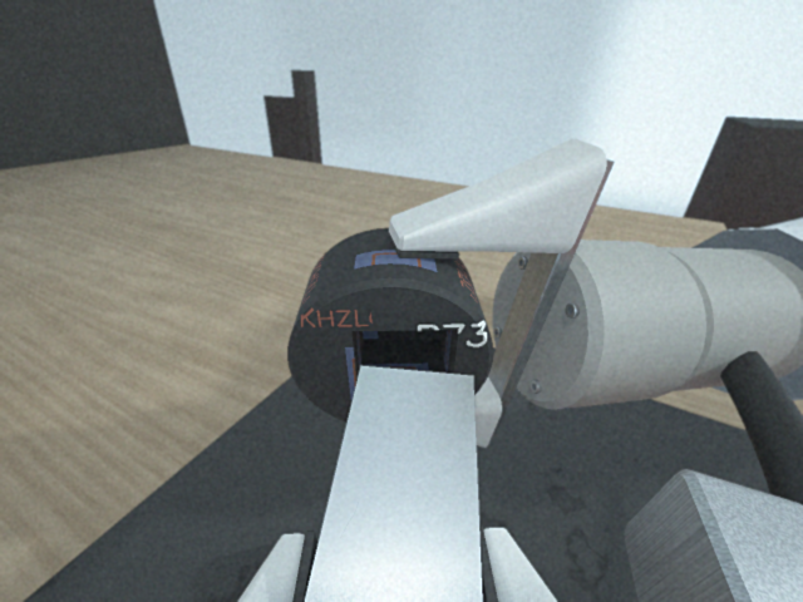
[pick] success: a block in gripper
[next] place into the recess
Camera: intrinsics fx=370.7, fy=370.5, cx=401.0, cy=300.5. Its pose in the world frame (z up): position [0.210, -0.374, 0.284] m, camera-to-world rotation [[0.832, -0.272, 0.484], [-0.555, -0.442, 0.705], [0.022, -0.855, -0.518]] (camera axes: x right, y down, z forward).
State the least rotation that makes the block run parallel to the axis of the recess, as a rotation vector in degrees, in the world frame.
[-7, 3, 8]

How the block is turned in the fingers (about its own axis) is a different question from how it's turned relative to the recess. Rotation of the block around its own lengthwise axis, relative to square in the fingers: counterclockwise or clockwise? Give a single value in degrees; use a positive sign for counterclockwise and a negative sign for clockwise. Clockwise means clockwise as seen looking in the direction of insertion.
1

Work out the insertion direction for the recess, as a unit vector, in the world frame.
[0.53, 0.85, 0.07]

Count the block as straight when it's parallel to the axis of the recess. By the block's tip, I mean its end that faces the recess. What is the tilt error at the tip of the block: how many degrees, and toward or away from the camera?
7° toward the camera

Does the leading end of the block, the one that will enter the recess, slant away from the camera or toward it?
toward

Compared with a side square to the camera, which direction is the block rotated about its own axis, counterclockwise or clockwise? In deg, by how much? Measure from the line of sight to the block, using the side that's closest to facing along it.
Counterclockwise, 2 degrees
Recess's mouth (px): (404, 368)
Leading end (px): (415, 401)
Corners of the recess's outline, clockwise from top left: (351, 331), (458, 329), (450, 400), (358, 402)
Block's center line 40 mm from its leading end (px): (397, 587)
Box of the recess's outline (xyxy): [351, 329, 458, 402]
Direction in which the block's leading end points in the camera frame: [0.11, -0.67, 0.74]
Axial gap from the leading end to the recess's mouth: 12.5 mm
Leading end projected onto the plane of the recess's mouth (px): (412, 367)
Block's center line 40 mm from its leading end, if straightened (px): (428, 581)
